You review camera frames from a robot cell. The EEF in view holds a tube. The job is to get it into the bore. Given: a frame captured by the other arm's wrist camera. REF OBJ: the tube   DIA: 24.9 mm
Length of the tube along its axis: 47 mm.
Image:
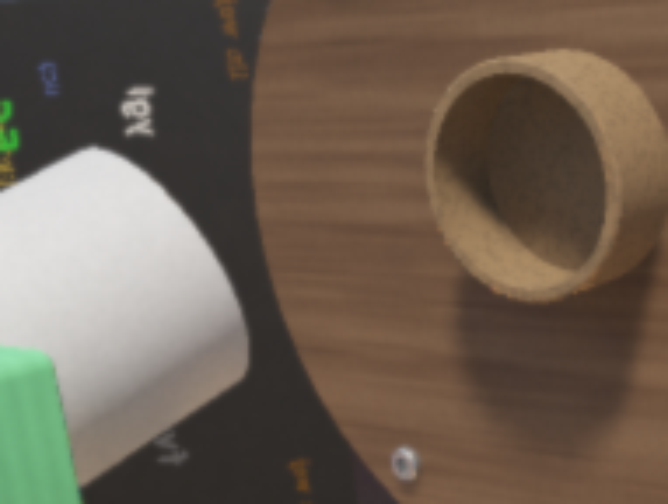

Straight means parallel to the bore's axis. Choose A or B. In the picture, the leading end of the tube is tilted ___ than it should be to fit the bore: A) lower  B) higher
B
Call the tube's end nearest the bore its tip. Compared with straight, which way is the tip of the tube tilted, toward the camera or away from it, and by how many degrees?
Toward the camera, 13.4°
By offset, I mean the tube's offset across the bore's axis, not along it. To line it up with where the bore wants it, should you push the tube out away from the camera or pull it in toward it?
Pull in
